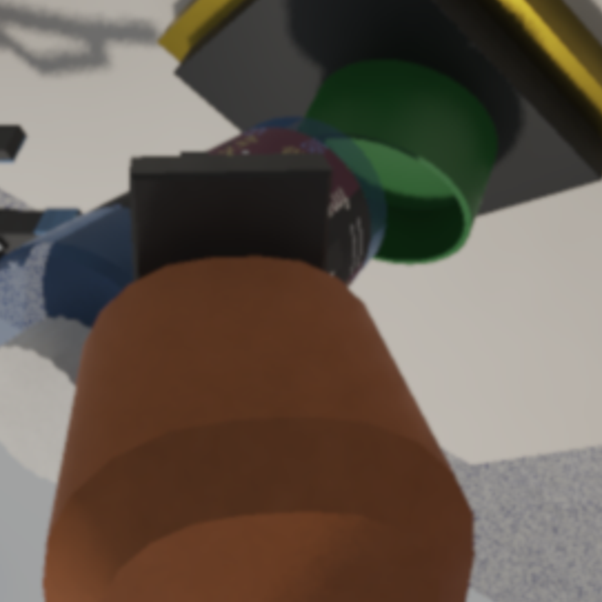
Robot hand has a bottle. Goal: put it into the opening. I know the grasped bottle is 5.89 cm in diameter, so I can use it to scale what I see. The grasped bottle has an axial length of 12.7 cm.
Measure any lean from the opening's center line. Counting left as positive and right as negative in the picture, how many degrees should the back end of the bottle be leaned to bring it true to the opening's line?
-11°
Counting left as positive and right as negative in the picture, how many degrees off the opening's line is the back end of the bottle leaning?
11°
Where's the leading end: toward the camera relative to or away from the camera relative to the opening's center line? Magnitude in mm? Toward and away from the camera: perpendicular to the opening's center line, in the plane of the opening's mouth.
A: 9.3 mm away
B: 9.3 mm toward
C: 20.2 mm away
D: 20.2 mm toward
B
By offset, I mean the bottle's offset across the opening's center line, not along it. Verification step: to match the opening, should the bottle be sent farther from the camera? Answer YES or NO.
YES
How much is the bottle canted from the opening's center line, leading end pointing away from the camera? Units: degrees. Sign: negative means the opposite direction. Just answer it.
+30
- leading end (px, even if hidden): (300, 202)
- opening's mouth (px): (370, 204)
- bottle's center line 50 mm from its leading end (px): (229, 260)
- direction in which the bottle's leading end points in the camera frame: [0.47, -0.33, 0.82]
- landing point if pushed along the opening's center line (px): (319, 164)
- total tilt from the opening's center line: 32°
